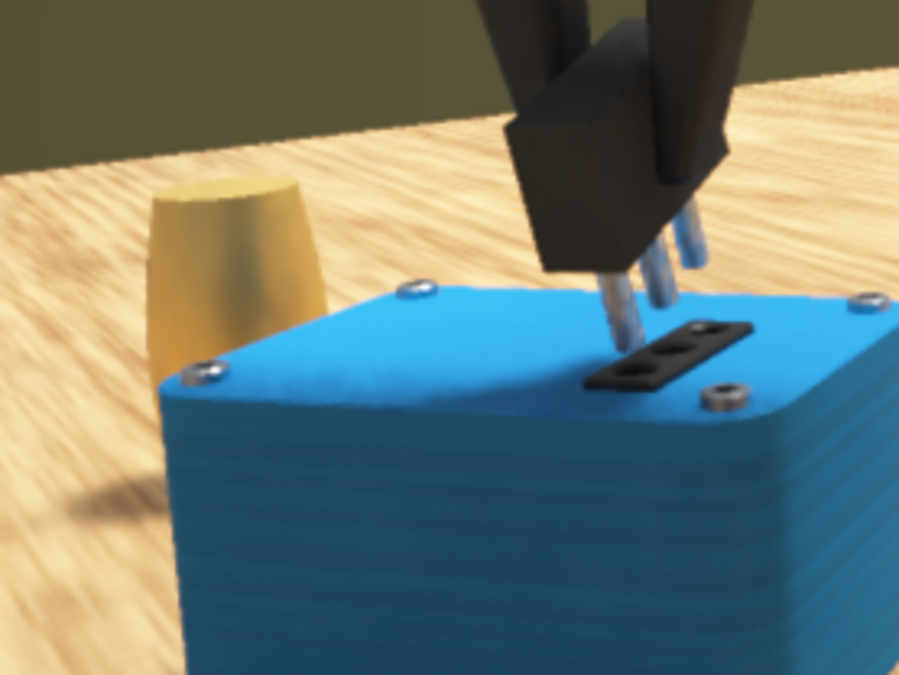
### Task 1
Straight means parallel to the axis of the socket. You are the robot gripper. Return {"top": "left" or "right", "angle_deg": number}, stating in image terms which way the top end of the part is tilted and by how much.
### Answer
{"top": "left", "angle_deg": 8.9}
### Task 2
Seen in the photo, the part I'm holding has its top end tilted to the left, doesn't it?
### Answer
Yes
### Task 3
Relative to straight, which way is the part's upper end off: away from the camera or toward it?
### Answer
Its upper end is off toward the camera.
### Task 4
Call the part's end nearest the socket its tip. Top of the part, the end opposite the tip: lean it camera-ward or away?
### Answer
Away
